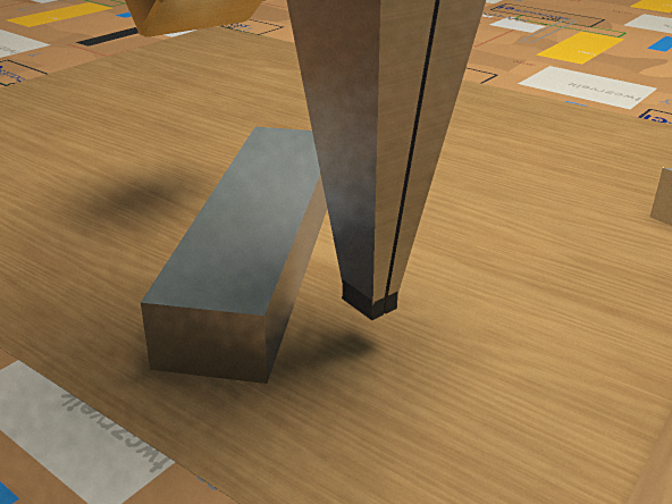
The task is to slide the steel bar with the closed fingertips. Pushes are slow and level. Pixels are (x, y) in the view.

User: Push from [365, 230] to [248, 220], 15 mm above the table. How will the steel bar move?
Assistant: It slides, and turns counterclockwise by about 25° (seen from above).
